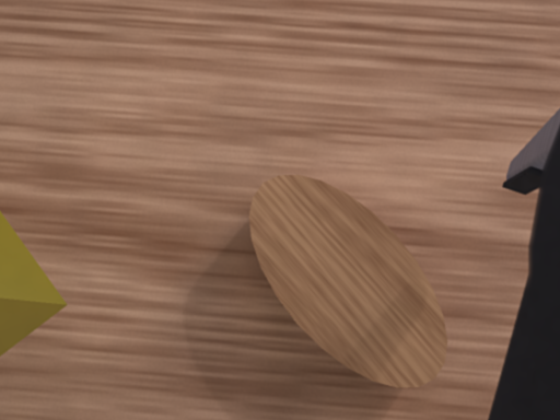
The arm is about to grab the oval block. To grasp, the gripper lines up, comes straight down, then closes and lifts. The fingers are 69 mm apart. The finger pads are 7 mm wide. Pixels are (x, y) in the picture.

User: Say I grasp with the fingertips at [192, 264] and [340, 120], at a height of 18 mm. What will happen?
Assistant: It slips out as the fingers close.
